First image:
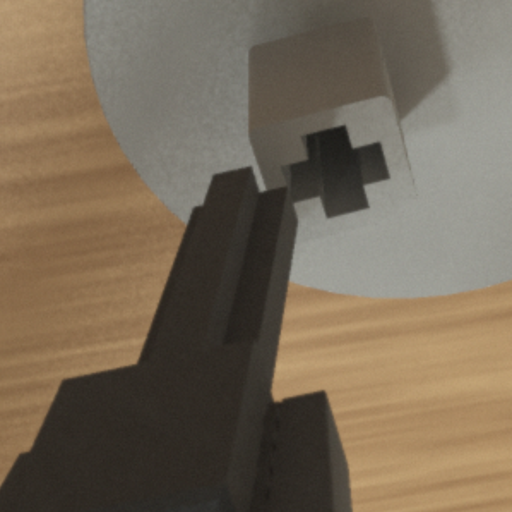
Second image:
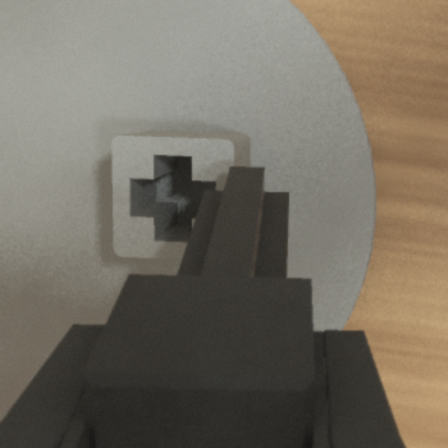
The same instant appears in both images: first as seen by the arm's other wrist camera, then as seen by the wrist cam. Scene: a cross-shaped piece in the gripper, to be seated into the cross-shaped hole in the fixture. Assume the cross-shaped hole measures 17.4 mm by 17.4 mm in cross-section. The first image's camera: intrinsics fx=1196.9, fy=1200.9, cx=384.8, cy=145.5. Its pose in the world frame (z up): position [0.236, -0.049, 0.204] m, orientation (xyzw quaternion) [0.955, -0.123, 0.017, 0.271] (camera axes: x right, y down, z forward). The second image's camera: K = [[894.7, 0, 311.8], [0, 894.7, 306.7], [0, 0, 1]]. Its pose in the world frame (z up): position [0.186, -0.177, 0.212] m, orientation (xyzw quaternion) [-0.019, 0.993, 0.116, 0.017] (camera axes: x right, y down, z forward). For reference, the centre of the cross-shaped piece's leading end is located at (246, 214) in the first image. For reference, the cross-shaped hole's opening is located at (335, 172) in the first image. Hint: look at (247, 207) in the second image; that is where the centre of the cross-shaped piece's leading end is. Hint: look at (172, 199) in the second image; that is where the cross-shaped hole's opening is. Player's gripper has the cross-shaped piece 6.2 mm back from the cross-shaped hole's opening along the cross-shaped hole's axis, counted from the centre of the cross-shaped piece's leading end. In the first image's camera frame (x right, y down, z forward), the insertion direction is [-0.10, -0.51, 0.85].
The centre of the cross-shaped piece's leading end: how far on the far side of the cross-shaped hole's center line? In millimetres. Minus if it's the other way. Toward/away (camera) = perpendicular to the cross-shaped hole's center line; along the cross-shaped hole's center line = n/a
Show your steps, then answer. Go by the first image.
The first image: tip at (246, 214), cross-shaped hole at (335, 172)
The second image: tip at (247, 207), cross-shaped hole at (172, 199)
Let g be the gap along the axis, d the offset away from the first image's camera, and s the offset to the right in the first image
s ≈ -15.4 mm
In the first image it looks 5.0 mm out along the axis: 0.54 g + 0.84 d + 0.06 s = 5.0
In the second image it looks -11.5 mm out along the axis: 0.22 g - 0.68 d + 0.7 s = -11.5
Solving: g = 6.2 mm, d = 3.1 mm
So: 3.1
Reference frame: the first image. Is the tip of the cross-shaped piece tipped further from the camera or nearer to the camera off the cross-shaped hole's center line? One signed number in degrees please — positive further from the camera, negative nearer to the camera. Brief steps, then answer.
If it were straight, the cross-shaped piece would be seen about 34° from end-on
It's seen about 25° from end-on
Its tail end leans 34 - 25 = 9° nearer to the camera, so its tip points further from the camera
So: 9
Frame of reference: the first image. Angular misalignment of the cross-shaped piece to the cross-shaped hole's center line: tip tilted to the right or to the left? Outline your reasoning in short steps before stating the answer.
Tip at (246, 214)
50 mm back along its center line: (203, 379)
If it were straight, that would be at (246, 430)
The difference has a component of 37.9 px to the left
At about 7.86 px/mm, that's 37.9 / 7.86 = 4.8 mm
Its tail end leans asin(4.8 / 50) = 6° that way, so its tip points to the right
So: right
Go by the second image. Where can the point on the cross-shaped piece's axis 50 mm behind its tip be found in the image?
(228, 314)
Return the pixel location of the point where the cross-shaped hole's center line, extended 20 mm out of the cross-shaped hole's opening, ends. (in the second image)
(151, 211)
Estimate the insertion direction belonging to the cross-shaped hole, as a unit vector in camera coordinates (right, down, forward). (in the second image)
[0.04, -0.23, 0.97]
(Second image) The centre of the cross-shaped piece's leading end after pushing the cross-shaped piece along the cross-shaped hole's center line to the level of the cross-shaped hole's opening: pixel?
(250, 203)
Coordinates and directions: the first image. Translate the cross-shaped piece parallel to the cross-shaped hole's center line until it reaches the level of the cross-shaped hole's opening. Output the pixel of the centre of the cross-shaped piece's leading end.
(246, 193)
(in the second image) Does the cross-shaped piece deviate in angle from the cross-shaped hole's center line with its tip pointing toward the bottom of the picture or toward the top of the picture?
up
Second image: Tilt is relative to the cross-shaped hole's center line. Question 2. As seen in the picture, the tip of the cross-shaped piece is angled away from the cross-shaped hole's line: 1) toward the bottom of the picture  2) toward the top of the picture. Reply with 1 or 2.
2
